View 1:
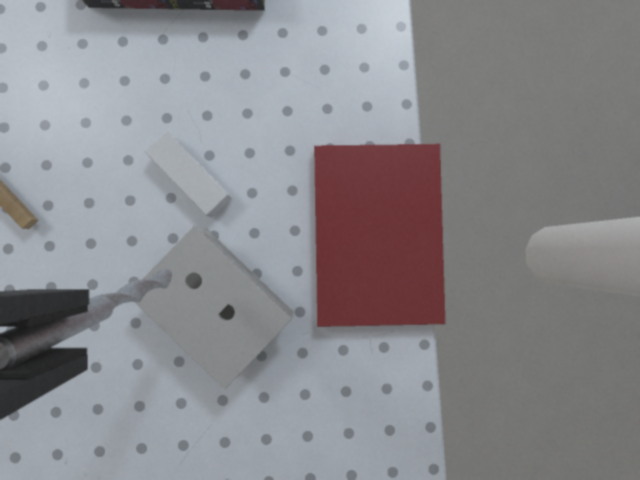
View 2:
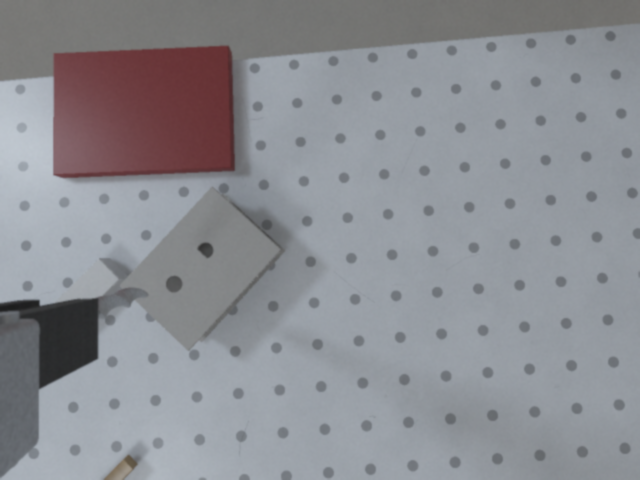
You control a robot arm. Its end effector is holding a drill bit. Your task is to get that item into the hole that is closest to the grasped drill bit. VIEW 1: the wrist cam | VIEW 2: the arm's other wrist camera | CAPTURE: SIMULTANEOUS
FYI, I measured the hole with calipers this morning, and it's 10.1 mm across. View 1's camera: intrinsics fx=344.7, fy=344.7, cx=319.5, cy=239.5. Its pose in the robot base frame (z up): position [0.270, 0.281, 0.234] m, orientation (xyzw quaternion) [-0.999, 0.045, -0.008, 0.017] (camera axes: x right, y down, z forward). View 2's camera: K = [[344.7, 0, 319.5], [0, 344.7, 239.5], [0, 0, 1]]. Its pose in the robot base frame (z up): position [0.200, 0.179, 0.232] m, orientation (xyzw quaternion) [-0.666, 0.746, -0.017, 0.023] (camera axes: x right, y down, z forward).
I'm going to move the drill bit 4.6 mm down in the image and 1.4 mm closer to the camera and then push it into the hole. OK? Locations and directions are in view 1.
Not yet. Tilt the drill bit's rear end 7° up in the image and 5° closer to the camera, pivoting on its leading end. Then make that move, and slide it straight in.
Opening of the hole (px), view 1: [193, 280]
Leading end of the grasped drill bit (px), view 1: [167, 277]
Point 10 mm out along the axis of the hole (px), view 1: [187, 282]
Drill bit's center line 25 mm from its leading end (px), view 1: [139, 290]
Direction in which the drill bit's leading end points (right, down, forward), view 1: [0.04, -0.11, 0.99]
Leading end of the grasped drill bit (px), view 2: [139, 293]
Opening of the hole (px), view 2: [174, 284]
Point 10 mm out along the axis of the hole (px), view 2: [166, 285]
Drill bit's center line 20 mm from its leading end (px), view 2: [121, 299]
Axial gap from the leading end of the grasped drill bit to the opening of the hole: 31.4 mm
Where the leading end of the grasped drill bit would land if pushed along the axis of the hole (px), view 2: [167, 288]
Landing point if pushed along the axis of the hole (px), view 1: [189, 273]
